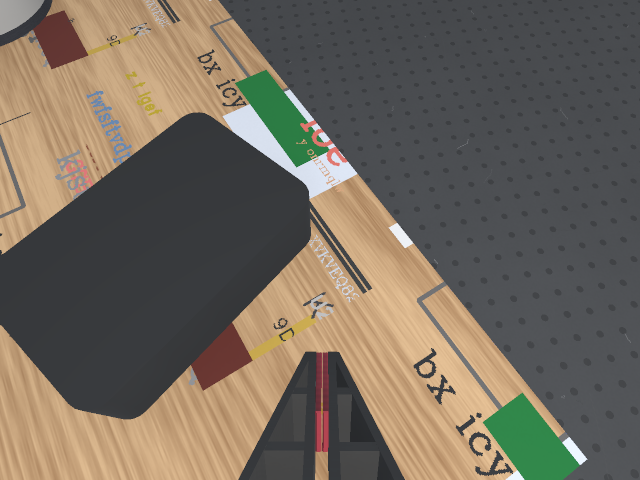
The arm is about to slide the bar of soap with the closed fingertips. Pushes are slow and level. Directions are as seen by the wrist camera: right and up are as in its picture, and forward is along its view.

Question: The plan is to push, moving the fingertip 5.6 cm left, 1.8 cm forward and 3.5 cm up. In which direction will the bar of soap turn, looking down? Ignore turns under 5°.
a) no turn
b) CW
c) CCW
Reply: a
